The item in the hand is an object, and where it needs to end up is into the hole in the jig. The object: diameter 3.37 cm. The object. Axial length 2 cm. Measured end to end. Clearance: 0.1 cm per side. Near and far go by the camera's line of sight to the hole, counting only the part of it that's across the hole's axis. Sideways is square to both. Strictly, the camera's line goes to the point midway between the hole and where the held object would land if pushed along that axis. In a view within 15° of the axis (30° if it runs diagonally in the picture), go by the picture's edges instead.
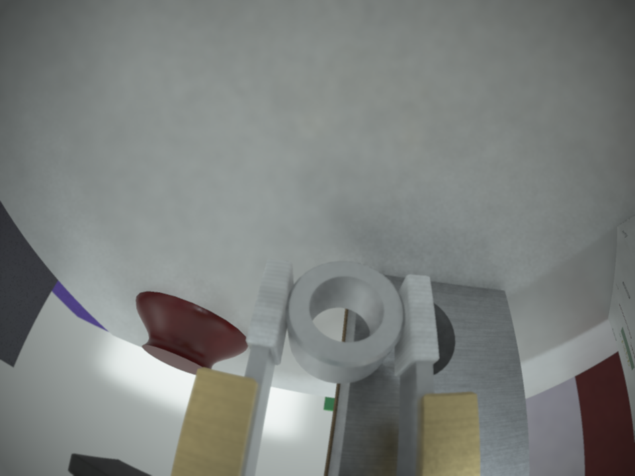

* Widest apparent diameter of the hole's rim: 90 px
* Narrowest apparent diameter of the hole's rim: 80 px
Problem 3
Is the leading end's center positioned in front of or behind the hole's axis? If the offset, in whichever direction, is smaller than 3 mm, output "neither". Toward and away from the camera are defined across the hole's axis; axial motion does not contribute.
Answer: In front
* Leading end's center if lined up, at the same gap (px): (421,326)
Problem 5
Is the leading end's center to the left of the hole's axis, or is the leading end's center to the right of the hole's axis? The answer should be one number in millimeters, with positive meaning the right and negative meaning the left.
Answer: -22.1
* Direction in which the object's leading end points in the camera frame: [-0.04, 0.67, 0.74]
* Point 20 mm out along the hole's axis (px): (435,308)
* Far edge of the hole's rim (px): (431,301)
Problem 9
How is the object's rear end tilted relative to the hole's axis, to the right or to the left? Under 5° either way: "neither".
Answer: neither
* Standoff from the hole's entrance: 6.9 mm
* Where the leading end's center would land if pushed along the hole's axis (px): (336,342)
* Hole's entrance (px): (414,333)
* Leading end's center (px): (339,334)
